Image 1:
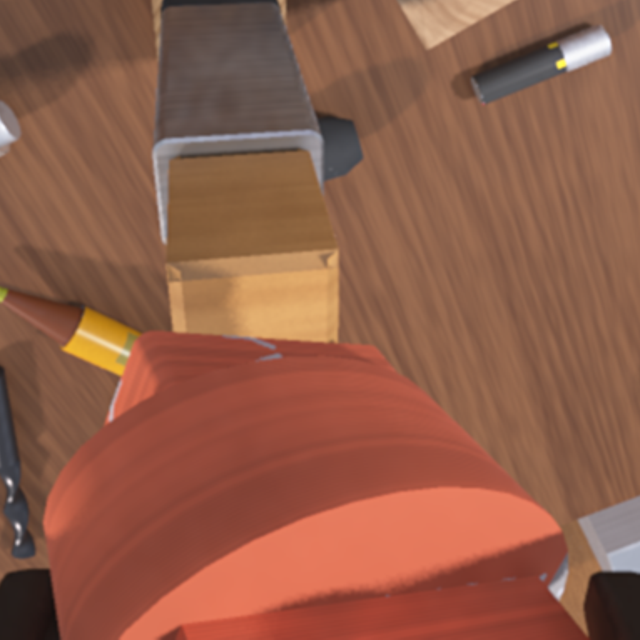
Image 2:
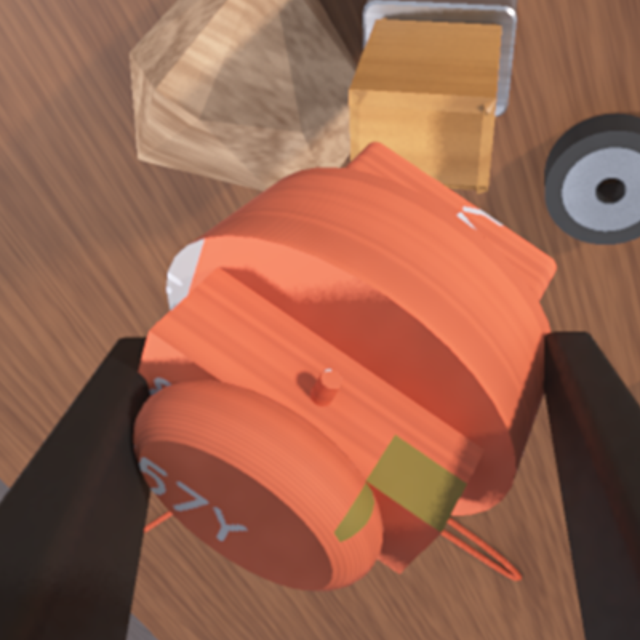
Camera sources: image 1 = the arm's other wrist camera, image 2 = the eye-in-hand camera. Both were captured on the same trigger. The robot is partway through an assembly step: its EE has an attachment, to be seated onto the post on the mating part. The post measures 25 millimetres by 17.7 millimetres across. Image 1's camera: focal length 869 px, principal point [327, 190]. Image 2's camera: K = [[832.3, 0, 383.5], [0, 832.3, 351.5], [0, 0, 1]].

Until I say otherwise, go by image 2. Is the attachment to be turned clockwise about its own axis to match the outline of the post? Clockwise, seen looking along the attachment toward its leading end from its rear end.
no
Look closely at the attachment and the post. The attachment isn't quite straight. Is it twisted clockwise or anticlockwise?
clockwise
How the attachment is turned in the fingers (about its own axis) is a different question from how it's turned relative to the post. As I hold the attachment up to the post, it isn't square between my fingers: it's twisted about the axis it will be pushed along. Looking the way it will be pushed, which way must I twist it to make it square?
Counterclockwise
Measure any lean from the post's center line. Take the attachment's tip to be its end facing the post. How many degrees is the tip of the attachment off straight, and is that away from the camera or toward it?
2°, toward the camera
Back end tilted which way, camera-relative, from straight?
Away from the camera.
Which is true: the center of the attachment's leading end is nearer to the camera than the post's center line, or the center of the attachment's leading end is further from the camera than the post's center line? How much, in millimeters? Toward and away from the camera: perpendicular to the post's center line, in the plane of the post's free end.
further, 3.5 mm
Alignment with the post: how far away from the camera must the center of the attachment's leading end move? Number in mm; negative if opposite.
-3.5
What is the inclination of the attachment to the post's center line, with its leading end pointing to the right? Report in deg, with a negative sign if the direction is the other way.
+18
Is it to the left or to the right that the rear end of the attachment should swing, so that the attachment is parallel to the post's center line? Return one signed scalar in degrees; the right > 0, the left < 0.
+18
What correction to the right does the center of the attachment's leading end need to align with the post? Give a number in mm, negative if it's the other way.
-5.0
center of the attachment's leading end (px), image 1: [234, 425]
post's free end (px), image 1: [256, 313]
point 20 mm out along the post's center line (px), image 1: [268, 407]
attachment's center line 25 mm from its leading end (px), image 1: [328, 593]
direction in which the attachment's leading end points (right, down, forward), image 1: [-0.45, -0.44, 0.78]
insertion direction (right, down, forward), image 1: [-0.15, -0.48, 0.86]
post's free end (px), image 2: [419, 147]
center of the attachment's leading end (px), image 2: [430, 256]
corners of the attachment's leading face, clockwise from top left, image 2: [372, 135], [561, 263], [481, 362], [318, 250]
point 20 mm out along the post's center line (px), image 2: [406, 208]
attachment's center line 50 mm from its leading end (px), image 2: [254, 490]
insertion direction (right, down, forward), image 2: [0.13, -0.66, 0.74]
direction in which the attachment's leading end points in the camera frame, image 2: [0.43, -0.60, 0.67]
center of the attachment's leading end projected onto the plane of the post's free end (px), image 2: [444, 169]
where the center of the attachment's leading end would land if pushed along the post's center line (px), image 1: [224, 293]
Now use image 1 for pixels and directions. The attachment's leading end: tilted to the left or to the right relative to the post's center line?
left
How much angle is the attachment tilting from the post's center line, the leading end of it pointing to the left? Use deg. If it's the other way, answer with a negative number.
+18
